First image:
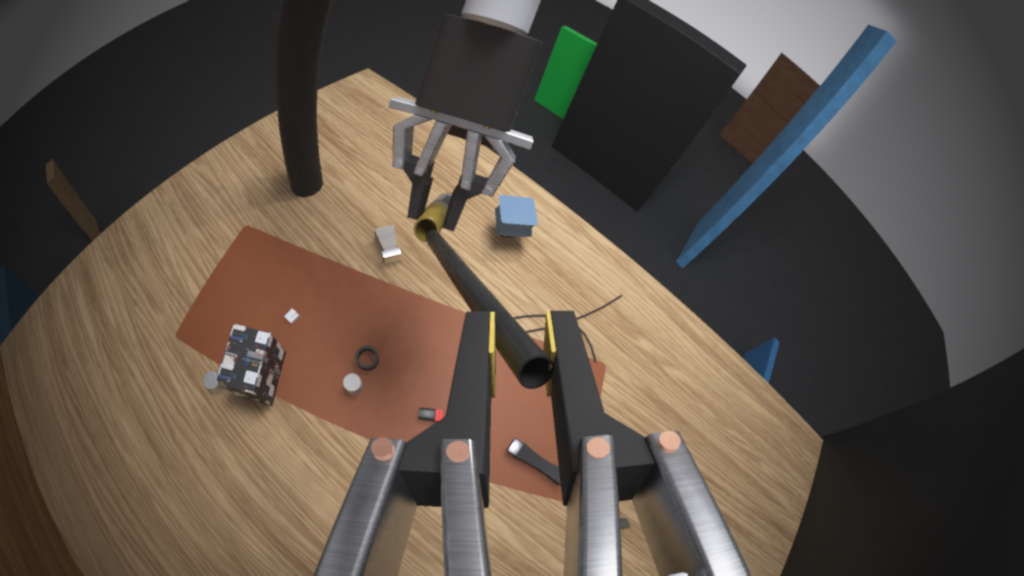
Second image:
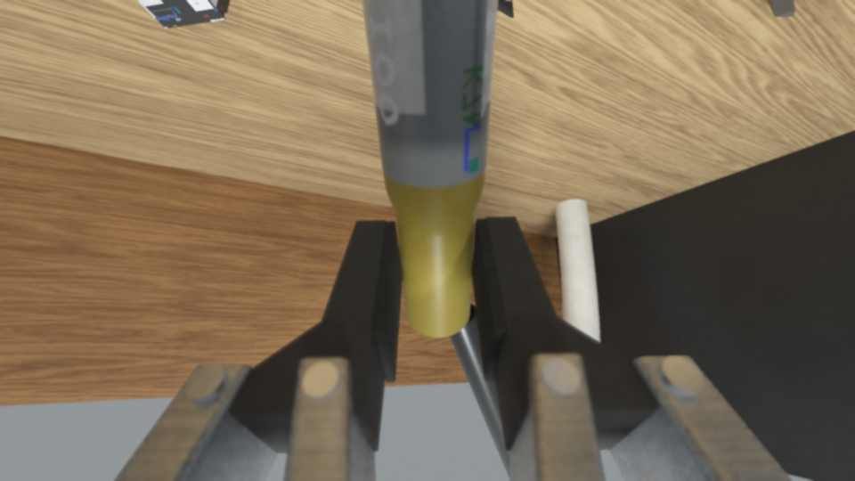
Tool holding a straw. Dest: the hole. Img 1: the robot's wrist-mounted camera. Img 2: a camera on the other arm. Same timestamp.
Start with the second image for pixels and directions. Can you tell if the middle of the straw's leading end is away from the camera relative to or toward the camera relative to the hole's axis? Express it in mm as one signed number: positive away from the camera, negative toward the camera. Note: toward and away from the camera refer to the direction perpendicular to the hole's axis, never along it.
3
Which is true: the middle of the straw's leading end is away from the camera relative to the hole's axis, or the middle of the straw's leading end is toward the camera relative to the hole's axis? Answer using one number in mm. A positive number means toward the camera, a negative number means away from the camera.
-3
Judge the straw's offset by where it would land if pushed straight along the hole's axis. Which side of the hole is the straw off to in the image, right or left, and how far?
Right, 6 mm
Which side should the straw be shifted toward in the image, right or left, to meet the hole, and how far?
Left, 6 mm
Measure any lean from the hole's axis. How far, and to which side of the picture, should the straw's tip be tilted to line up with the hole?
18° to the right
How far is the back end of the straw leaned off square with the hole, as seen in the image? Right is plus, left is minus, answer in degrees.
18°
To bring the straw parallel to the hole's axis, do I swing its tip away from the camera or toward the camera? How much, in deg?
8° toward
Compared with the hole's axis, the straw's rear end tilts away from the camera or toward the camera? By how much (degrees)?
8° toward
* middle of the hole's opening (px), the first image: (426, 229)
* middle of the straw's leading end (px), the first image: (432, 237)
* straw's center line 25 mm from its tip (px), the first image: (439, 246)
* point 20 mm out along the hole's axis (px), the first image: (419, 237)
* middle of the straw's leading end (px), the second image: (459, 314)
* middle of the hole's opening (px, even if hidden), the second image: (438, 313)
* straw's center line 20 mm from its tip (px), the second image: (478, 363)
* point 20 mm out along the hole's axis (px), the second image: (439, 358)
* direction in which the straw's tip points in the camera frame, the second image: [-0.33, -0.84, -0.43]
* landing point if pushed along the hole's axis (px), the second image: (459, 305)
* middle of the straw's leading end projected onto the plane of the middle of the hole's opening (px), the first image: (433, 236)
